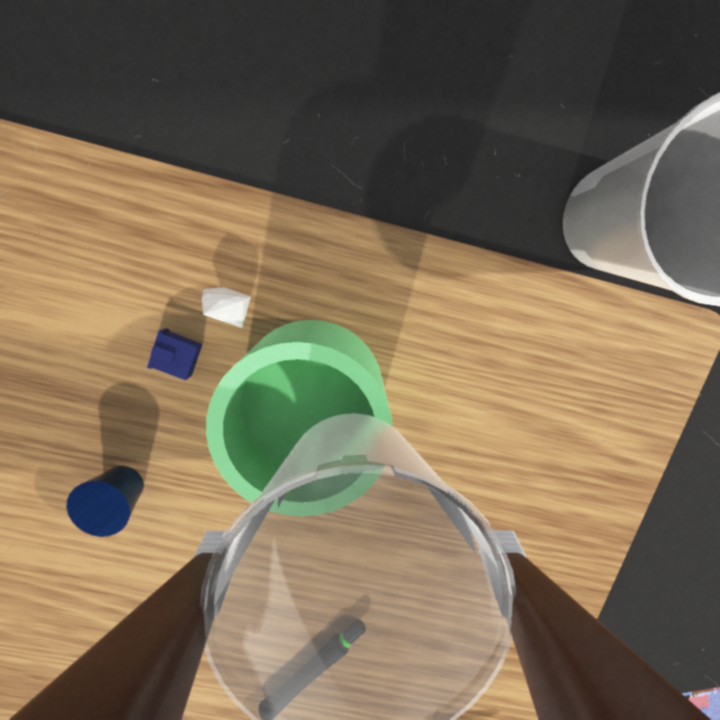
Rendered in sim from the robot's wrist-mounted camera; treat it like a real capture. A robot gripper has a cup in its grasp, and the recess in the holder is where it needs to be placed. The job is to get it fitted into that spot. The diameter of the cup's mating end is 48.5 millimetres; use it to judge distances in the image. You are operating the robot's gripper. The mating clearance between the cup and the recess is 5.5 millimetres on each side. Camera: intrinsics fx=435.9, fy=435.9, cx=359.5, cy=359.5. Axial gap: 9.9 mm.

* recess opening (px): [299, 433]
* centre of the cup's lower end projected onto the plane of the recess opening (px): [352, 464]
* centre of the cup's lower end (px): [352, 476]
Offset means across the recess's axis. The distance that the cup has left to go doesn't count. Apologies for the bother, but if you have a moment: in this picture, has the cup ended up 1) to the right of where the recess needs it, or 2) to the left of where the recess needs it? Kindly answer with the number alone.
1
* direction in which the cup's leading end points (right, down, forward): [-0.04, -0.15, 0.99]
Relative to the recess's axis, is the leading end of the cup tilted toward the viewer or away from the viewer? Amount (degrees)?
away, 5 degrees
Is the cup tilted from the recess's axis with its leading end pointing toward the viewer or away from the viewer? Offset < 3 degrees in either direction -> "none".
away
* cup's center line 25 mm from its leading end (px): [354, 508]
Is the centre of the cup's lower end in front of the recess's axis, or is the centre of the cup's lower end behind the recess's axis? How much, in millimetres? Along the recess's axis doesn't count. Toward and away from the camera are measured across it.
behind, 10 mm
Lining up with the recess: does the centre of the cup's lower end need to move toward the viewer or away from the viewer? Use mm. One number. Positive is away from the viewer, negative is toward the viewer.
-10
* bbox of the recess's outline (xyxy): [223, 359, 376, 502]
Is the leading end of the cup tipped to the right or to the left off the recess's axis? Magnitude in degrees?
left, 1 degree
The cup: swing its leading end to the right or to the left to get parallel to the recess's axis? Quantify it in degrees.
right, 1 degree
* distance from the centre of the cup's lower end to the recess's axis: 24 mm
